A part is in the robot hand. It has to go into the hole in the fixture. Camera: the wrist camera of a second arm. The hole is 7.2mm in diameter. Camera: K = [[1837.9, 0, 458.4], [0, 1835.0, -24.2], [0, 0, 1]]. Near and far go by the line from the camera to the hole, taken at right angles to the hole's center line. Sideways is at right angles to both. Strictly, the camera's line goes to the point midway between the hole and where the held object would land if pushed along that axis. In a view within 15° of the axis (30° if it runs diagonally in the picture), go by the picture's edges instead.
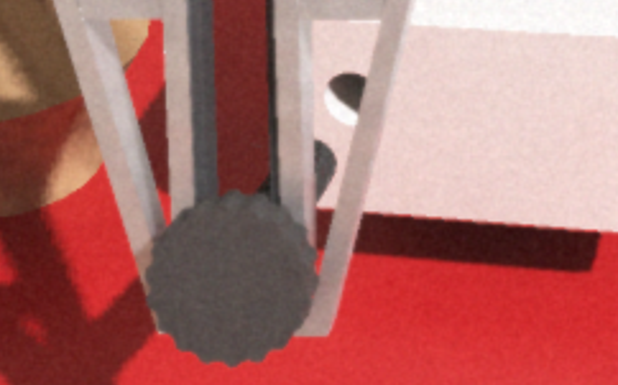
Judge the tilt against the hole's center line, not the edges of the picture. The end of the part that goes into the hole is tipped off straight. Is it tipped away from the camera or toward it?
away

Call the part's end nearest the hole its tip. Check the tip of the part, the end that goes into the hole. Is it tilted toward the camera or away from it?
Away from it

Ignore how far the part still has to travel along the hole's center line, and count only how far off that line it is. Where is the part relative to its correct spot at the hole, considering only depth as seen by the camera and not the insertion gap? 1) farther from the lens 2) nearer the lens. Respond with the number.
2
